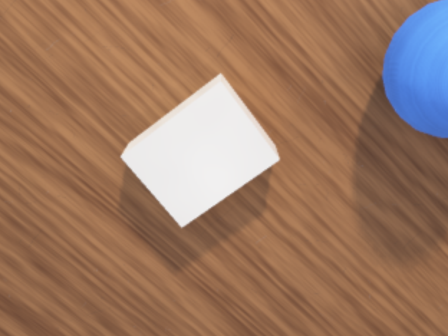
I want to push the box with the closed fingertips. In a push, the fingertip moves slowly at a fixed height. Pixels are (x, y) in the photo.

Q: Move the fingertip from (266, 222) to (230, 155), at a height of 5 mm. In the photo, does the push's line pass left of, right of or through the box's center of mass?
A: Right of it

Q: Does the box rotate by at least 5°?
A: Yes
